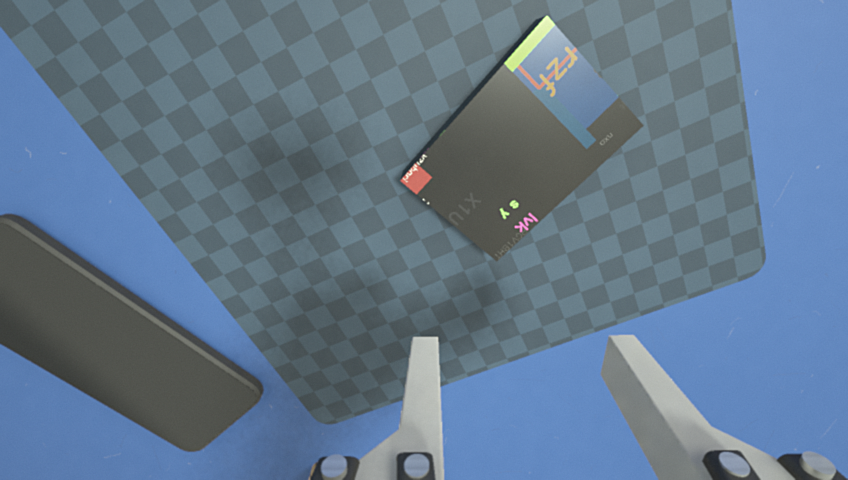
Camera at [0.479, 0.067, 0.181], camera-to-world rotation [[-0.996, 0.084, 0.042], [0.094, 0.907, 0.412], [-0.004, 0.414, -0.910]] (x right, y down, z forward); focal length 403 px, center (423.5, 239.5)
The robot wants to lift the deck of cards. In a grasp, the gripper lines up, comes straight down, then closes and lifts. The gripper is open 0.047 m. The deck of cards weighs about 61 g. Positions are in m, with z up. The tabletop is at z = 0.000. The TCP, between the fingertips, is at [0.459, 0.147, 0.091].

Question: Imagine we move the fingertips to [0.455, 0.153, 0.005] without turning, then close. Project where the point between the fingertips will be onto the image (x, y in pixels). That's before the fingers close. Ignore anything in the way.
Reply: [491, 245]

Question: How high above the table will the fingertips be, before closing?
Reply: 0.005 m

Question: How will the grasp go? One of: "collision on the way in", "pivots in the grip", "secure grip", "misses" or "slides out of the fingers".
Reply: slides out of the fingers

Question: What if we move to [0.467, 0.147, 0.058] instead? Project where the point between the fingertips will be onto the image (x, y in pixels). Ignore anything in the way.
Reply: [480, 296]

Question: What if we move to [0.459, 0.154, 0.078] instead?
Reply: [512, 348]

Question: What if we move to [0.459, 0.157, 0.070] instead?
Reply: [508, 340]

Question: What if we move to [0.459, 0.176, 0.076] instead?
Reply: [511, 394]
